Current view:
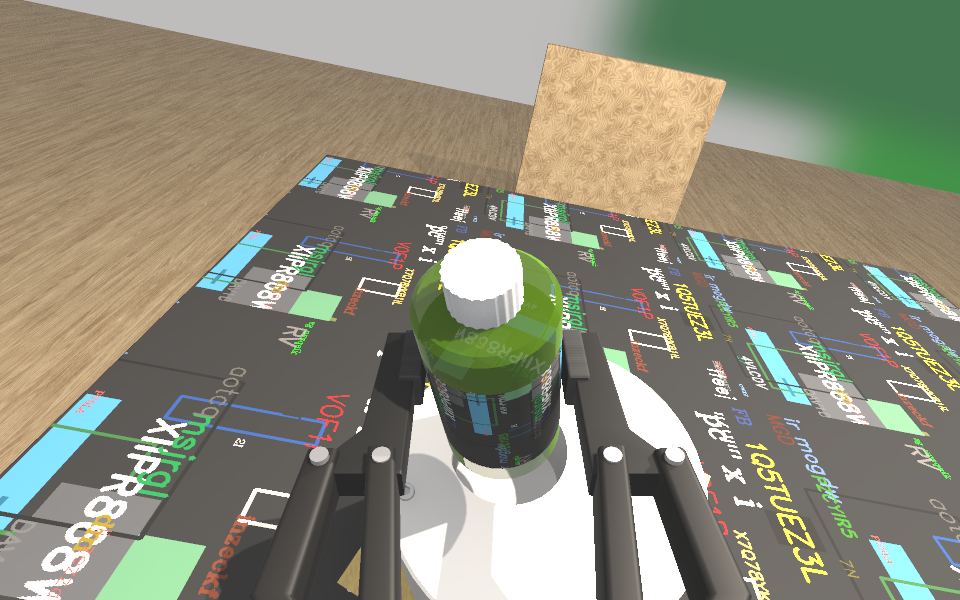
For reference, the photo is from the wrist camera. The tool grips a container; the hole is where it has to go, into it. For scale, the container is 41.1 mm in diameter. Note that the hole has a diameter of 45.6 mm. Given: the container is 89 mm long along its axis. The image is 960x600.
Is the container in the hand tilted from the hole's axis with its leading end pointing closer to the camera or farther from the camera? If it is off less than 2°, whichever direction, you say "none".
Farther
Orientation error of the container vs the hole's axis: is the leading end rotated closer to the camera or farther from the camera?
Farther
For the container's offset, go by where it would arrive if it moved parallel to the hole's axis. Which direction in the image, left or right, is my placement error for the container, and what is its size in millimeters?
Left, 2.7 mm
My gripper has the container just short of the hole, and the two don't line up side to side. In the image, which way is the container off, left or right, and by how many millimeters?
Left, 2.7 mm
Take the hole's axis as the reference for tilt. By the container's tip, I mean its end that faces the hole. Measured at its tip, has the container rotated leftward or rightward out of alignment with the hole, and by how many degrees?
Rightward, 5.0°
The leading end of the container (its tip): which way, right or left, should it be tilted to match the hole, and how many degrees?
Left, 5.0°
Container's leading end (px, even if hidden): [502, 426]
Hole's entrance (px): [508, 447]
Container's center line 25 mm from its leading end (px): [498, 393]
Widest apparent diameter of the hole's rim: 118 px
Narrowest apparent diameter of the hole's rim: 108 px
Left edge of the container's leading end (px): [452, 424]
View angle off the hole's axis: 26.4°
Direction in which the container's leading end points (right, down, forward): [0.09, 0.61, 0.79]
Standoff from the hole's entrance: 16.9 mm
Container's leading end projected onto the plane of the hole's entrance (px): [501, 447]
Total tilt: 5.8°
